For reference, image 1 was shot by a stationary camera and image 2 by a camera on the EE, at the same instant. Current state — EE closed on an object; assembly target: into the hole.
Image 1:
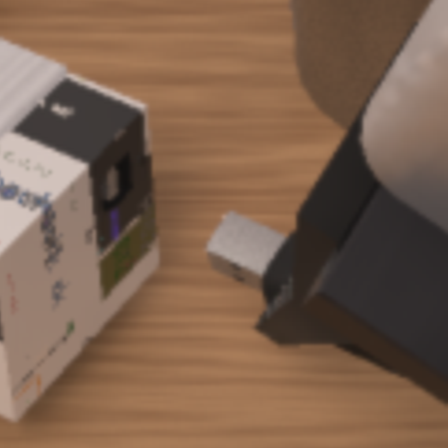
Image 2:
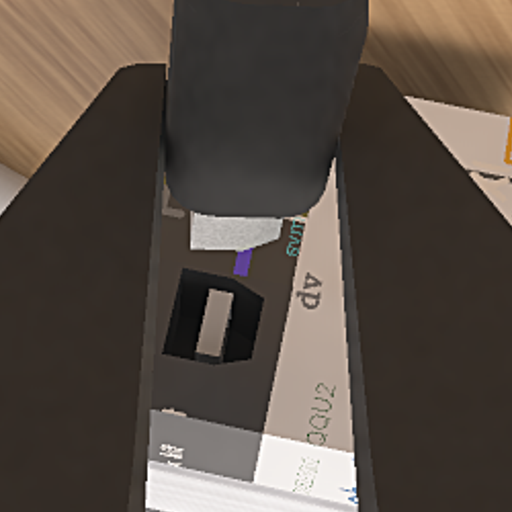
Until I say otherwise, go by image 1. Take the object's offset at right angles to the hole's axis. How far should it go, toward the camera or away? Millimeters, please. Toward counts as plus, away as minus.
+1.5 mm
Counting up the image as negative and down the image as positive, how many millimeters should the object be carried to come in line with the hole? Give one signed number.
-1.6 mm
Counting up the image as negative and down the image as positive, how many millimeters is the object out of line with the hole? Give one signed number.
+1.6 mm
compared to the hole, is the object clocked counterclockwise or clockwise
counterclockwise
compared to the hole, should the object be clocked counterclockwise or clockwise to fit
clockwise
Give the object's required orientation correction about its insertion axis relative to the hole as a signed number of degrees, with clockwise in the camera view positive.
11.5°
